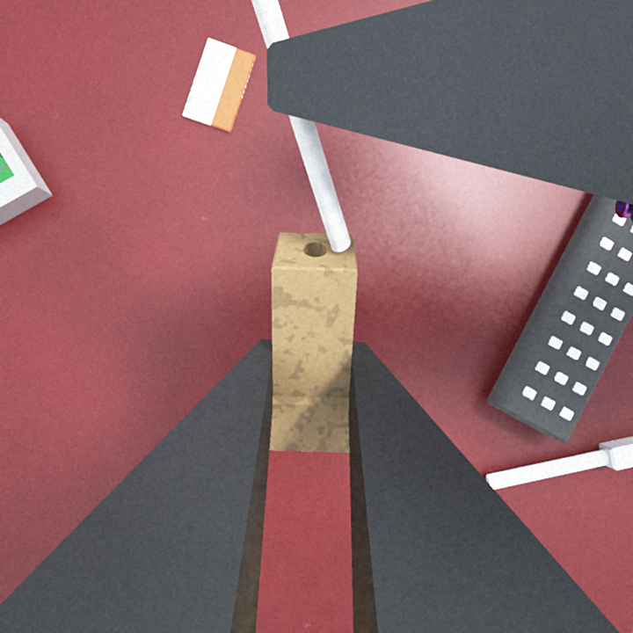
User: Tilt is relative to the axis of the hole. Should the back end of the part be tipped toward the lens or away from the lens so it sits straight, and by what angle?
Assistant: Away from the lens, 2°

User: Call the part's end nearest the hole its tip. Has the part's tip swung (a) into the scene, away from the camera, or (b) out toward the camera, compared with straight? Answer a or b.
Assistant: a

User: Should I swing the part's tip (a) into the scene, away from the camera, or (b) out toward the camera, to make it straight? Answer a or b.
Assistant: b

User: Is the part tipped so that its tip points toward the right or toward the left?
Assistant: Its tip points toward the right.

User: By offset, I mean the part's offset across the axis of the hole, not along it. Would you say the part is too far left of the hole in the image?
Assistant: No

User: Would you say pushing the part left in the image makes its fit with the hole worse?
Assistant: No

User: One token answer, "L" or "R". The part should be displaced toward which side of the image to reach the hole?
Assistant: L
